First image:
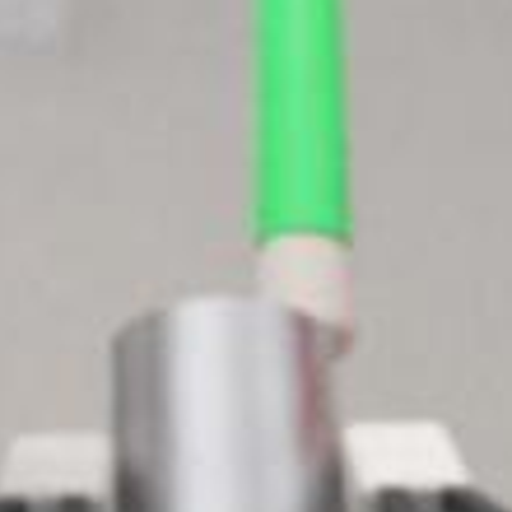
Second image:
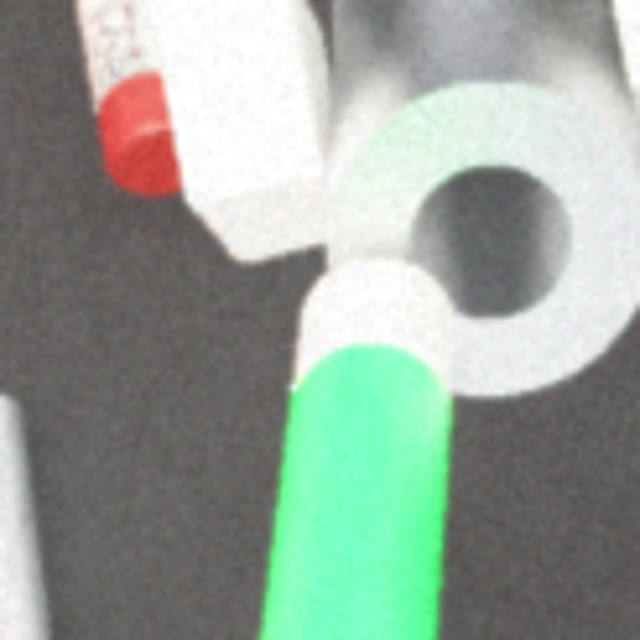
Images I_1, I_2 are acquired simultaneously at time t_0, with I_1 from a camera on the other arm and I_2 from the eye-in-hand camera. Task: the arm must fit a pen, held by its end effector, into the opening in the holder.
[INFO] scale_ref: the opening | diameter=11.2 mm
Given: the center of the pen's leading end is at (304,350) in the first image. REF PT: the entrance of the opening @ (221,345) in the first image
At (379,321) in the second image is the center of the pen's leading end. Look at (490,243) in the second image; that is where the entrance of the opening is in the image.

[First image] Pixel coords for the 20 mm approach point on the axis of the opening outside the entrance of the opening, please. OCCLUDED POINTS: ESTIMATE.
(212,171)

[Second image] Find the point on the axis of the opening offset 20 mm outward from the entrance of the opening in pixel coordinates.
(496,376)

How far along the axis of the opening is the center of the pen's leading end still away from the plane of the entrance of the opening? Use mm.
0.6 mm

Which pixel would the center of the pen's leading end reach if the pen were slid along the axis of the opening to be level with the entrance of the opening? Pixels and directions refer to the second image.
(379,317)

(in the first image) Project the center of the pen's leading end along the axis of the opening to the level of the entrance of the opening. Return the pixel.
(305,355)

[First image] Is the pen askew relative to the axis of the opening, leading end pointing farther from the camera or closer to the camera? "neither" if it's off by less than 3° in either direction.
closer

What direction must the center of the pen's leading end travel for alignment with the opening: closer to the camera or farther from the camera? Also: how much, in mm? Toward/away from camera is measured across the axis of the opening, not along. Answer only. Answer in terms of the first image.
closer, 3.7 mm
